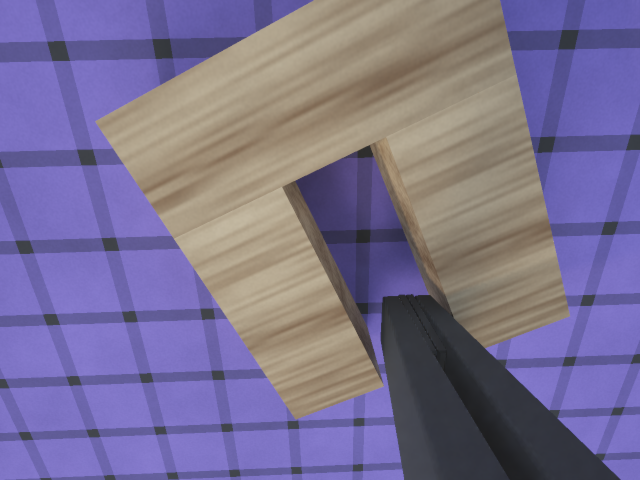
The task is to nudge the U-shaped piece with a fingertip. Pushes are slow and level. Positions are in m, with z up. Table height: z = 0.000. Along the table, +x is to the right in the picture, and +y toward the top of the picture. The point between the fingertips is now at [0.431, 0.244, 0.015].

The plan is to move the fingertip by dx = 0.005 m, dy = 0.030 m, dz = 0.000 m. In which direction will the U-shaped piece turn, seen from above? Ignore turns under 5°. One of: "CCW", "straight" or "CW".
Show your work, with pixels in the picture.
The push goes from [403, 315] to [432, 221].
In the picture, it goes mostly up.
The center of mass is at [350, 203].
The push's line passes right of the center of mass.
Pushing up, right of the center of mass, turns it counterclockwise.
Answer: CCW

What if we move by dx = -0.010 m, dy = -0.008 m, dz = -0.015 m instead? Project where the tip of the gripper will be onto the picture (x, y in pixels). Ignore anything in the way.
[362, 312]

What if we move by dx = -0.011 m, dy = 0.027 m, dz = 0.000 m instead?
[372, 234]
